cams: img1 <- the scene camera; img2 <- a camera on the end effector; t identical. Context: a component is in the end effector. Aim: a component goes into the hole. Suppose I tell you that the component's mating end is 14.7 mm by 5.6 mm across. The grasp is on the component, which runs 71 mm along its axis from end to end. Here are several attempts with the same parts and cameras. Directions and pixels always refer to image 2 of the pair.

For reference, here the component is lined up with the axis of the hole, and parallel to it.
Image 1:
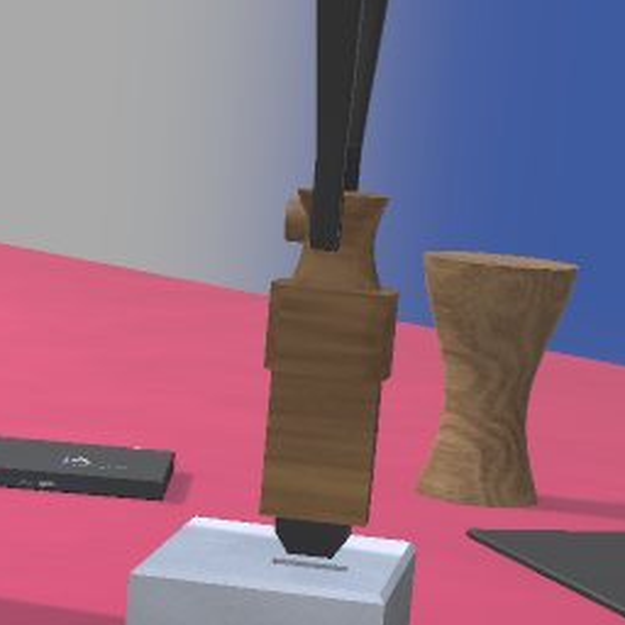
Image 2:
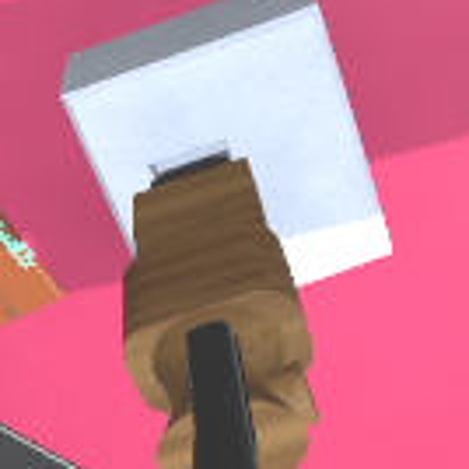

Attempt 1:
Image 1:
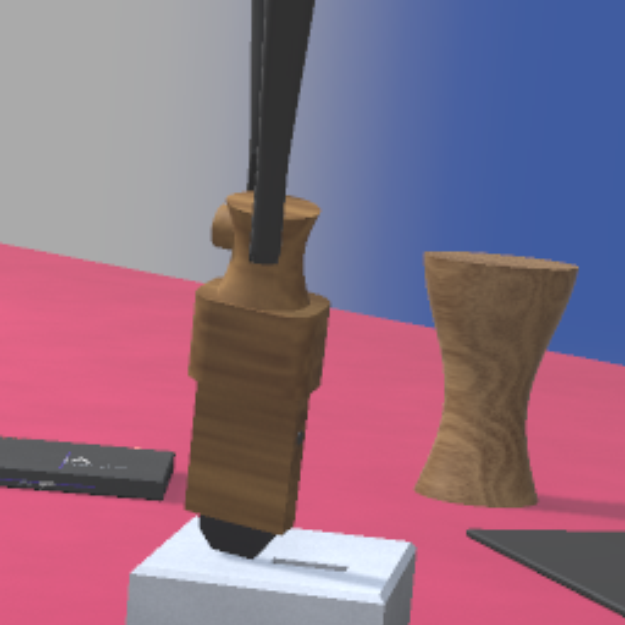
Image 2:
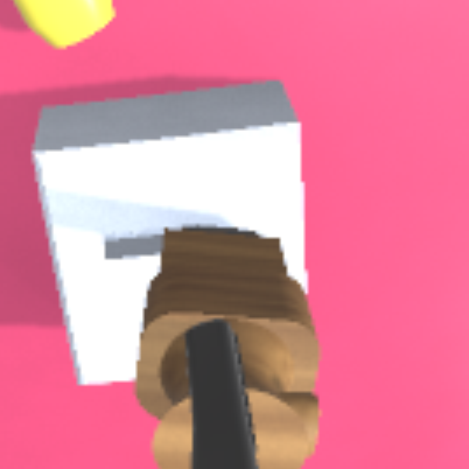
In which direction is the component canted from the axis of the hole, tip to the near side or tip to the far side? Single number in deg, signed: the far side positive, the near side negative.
12

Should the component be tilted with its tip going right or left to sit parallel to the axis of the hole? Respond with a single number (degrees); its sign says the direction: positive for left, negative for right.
3
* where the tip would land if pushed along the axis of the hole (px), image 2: [218, 232]
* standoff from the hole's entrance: 1 mm

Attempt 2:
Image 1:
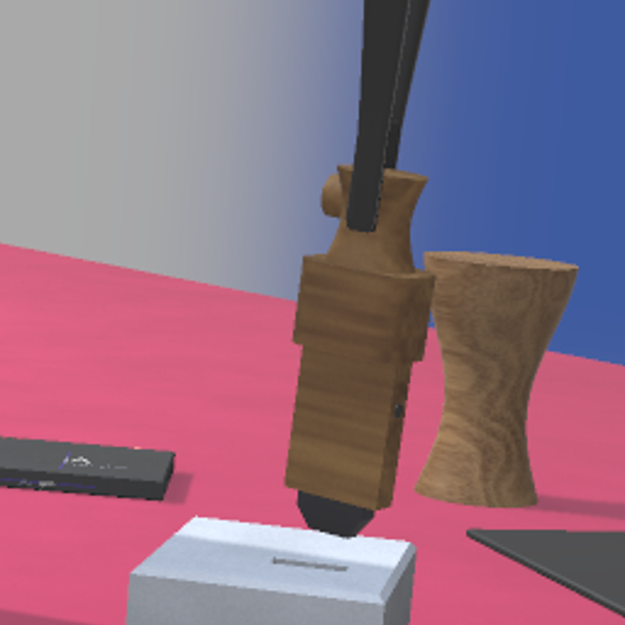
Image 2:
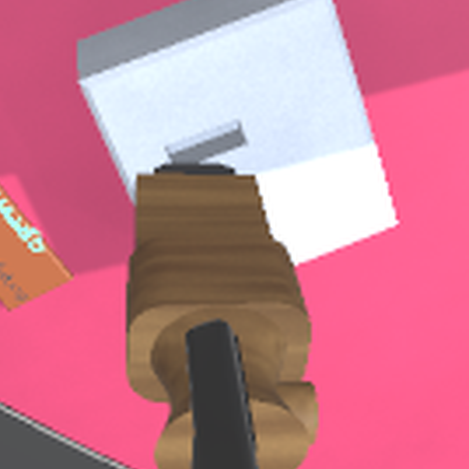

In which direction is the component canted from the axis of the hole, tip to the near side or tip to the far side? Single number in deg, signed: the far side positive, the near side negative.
2

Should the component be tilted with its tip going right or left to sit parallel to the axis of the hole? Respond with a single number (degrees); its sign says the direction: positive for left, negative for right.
3
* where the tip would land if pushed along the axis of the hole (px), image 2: [187, 152]
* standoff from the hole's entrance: 7 mm

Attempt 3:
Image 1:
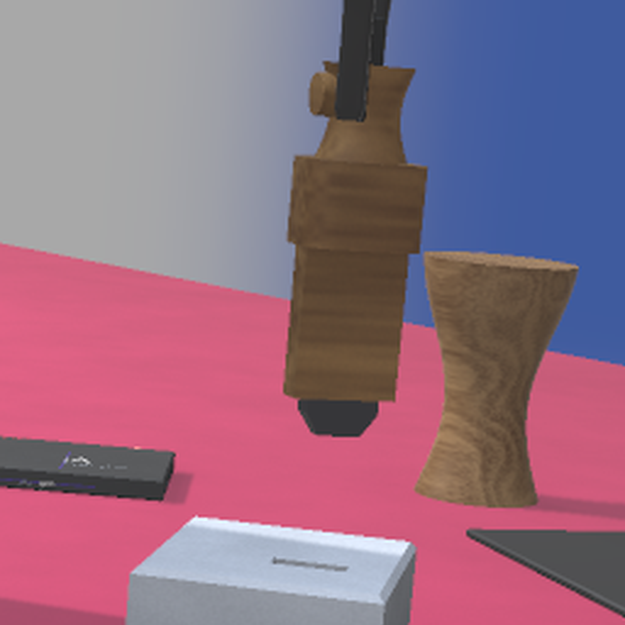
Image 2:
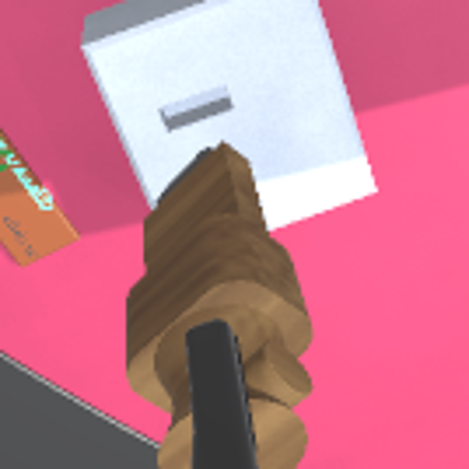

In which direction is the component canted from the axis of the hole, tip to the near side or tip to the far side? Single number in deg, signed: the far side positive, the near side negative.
0

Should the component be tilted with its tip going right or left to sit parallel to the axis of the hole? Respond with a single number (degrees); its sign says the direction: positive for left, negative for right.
0
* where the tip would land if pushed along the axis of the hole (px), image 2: [183, 112]
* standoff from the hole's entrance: 26 mm

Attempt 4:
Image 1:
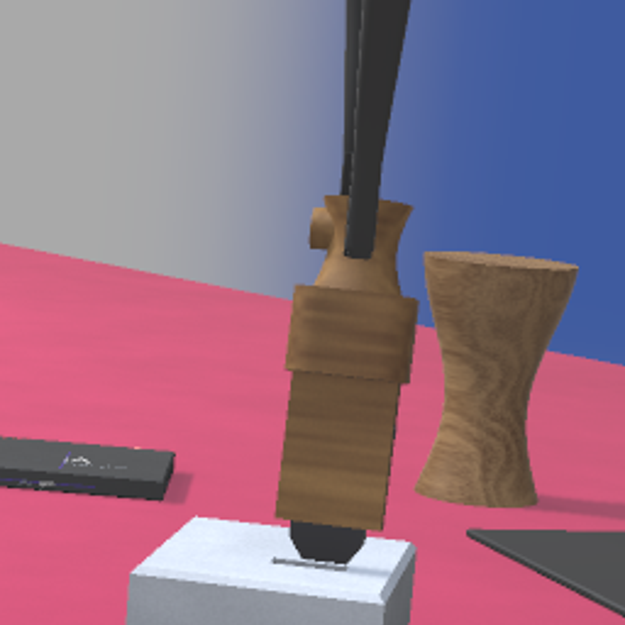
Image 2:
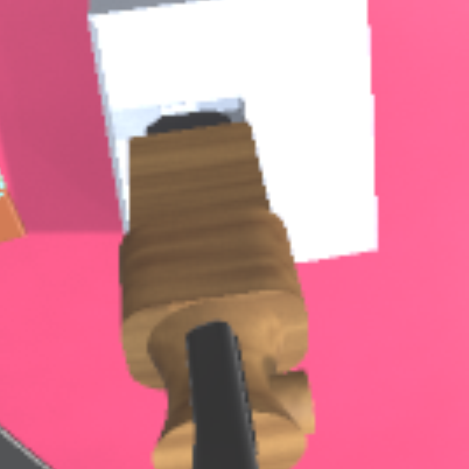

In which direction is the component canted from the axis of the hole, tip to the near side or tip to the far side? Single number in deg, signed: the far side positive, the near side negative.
-9
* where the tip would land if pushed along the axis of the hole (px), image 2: [187, 118]
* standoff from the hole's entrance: 1 mm
